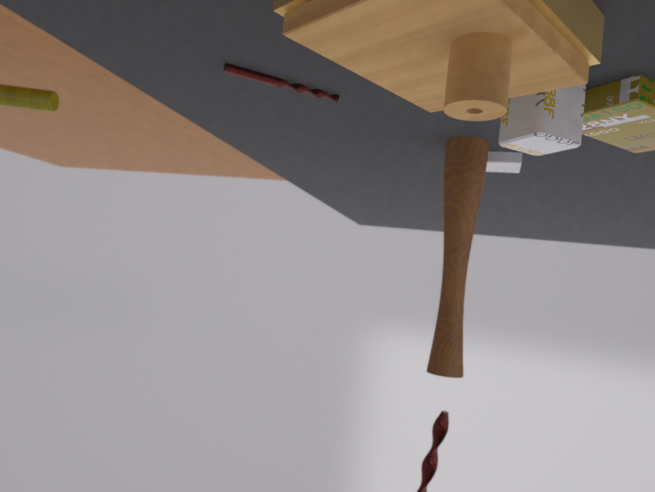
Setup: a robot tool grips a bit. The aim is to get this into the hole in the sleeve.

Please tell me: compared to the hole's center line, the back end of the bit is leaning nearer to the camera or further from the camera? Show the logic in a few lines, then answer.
Leading end at (445, 411)
20 mm back along its center line: (422, 488)
If it were straight, that would be at (437, 491)
The difference has a component of 1.9 px nearer to the camera
At about 1.51 px/mm, that's 1.9 / 1.51 = 1.3 mm
Its back end leans asin(1.3 / 20) = 4° that way, so its leading end points further from the camera
So: nearer

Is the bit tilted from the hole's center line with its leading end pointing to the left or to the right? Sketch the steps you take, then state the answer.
Leading end at (445, 411)
20 mm back along its center line: (422, 488)
If it were straight, that would be at (437, 491)
The difference has a component of 14.5 px to the left
At about 4.05 px/mm, that's 14.5 / 4.05 = 3.6 mm
Its back end leans asin(3.6 / 20) = 10° that way, so its leading end points to the right
So: right

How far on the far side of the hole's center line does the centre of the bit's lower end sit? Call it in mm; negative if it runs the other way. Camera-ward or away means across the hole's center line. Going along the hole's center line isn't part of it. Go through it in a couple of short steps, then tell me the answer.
Leading end at (445, 411), hole at (474, 111)
Gap along the axis ≈ 79.0 mm
Pushed straight in, it lands at (474, 111)
Its miss has a component of 0.1 px further from the camera
Scale that way ≈ 1.29 px/mm
Offset = 0.1 / 1.29 = 0.1 mm
So: 0.1

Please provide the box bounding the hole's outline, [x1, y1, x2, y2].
[466, 108, 482, 113]

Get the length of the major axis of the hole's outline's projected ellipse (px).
17 px

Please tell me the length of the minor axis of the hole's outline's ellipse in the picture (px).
5 px

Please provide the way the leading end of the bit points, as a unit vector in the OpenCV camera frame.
[0.30, -0.95, 0.07]

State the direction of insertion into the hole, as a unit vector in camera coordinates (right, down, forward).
[0.11, -0.99, 0.05]

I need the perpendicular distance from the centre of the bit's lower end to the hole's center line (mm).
0.1 mm
